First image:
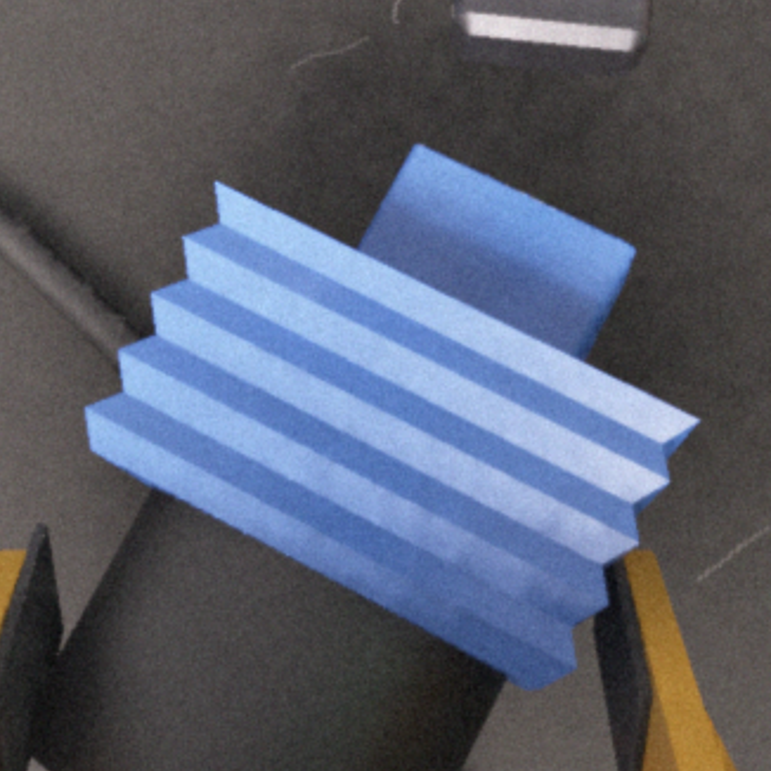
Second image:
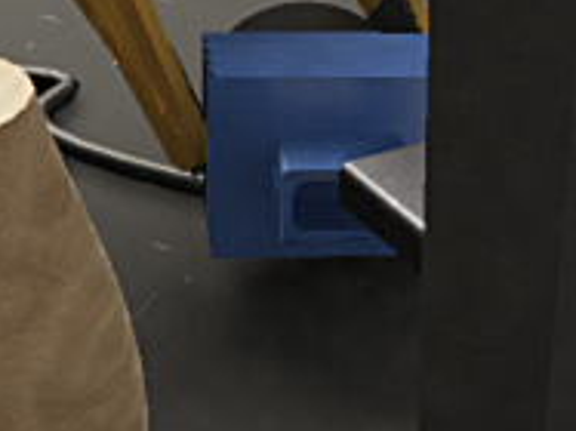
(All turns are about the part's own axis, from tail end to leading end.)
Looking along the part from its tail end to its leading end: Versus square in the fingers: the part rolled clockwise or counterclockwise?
counterclockwise

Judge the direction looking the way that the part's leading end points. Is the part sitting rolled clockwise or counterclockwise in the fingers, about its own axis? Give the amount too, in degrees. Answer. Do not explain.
counterclockwise, 4°
